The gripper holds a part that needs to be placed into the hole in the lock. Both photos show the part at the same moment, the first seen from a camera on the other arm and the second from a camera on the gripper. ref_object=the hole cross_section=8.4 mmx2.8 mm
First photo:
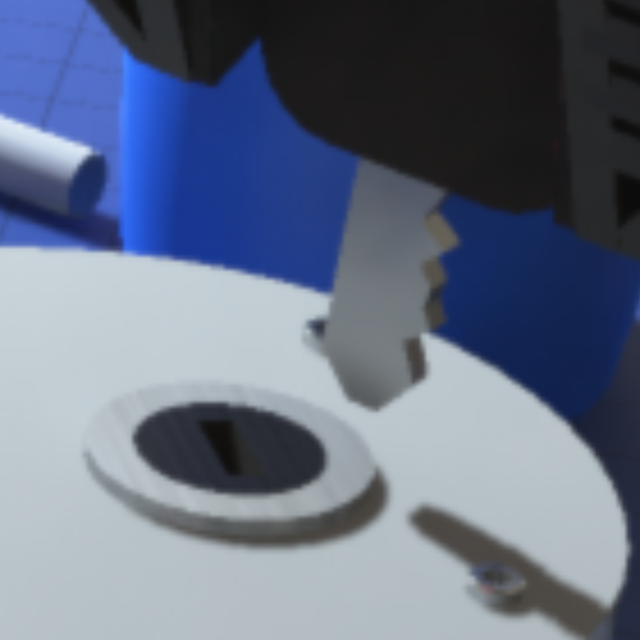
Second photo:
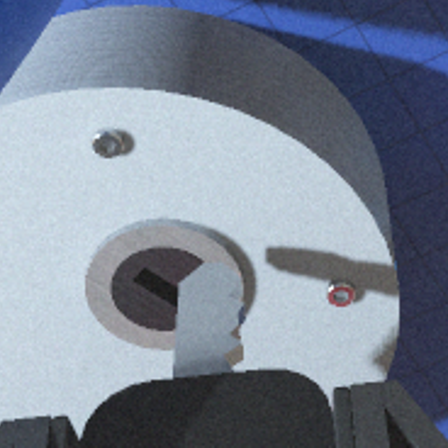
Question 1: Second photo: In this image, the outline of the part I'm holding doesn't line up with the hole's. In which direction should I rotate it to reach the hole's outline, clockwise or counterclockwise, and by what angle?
Clockwise, 43°.
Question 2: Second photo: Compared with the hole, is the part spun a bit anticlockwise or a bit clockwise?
anticlockwise
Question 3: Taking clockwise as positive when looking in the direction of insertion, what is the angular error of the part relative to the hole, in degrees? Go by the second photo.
-43°
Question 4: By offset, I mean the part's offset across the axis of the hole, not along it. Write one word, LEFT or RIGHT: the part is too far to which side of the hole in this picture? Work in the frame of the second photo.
RIGHT
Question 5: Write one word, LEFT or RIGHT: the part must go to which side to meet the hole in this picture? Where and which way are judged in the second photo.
LEFT
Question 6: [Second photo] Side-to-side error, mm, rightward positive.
6 mm
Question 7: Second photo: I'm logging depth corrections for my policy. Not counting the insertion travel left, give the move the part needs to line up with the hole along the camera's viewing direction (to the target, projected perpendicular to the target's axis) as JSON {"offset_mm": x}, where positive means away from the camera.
{"offset_mm": 8}
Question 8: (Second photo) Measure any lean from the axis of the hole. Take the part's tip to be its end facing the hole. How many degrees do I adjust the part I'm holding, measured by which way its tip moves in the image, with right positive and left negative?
3°
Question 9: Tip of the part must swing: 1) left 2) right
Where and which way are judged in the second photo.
2
